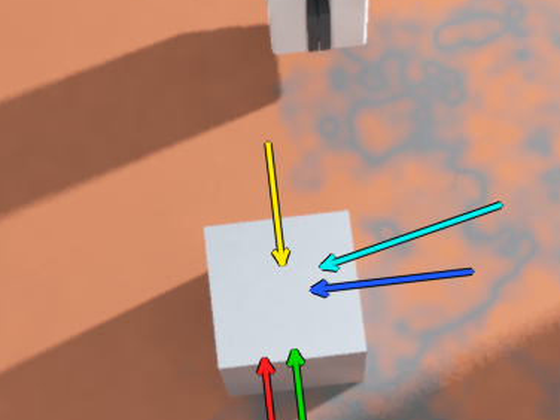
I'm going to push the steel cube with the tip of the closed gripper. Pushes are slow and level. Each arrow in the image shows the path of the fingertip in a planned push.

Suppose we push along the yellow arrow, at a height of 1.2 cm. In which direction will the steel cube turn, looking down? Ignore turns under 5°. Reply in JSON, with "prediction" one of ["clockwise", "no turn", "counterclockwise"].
{"prediction": "no turn"}
